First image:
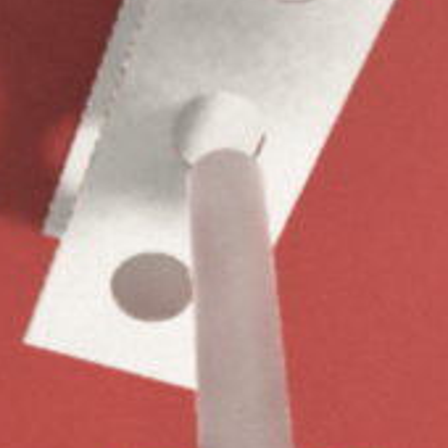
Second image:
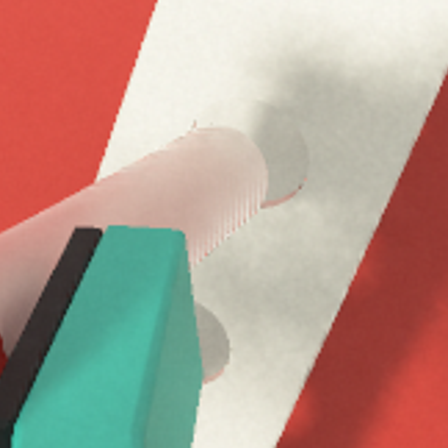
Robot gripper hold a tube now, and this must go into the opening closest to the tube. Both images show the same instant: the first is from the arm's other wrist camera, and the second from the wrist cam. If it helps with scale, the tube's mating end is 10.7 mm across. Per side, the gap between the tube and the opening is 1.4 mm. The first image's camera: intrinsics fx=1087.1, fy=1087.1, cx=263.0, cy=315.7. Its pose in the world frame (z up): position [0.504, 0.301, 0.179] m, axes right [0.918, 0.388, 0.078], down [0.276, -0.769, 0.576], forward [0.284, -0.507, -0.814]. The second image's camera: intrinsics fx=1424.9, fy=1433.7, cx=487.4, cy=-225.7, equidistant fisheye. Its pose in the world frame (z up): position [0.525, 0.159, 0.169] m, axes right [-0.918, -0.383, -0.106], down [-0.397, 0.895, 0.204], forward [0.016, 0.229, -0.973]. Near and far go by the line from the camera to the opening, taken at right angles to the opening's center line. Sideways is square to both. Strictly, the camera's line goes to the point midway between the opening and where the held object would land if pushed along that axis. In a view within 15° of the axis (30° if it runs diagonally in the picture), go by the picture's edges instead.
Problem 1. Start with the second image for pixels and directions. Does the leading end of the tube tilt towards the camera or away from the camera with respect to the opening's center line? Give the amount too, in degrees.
Away, 14°

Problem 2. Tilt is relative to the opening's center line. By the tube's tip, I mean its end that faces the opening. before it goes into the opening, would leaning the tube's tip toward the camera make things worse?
no

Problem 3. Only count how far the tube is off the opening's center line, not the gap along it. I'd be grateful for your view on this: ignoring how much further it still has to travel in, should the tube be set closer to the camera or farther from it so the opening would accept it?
farther

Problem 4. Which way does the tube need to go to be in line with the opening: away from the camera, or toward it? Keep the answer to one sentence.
It needs to go away from the camera.

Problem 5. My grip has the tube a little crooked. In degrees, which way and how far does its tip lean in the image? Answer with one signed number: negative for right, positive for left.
-8°

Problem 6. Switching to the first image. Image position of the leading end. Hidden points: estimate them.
(225, 174)

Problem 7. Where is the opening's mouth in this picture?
(218, 135)

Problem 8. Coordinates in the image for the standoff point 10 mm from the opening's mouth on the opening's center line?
(221, 167)

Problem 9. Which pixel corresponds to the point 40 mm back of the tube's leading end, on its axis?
(243, 416)

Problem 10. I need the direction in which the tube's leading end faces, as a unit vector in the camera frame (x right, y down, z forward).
[-0.07, -0.78, 0.62]

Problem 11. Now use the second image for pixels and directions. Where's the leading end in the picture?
(220, 174)

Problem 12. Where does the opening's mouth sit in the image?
(248, 153)

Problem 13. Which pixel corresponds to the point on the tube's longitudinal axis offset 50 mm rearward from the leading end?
(19, 310)

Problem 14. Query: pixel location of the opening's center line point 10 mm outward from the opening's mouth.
(223, 197)

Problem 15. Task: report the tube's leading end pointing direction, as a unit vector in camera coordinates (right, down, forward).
[0.10, 0.07, 0.99]

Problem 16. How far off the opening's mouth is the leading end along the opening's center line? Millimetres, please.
8 mm

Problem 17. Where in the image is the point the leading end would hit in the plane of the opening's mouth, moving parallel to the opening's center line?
(242, 138)

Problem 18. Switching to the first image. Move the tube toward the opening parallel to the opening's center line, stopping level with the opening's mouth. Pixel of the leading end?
(222, 146)
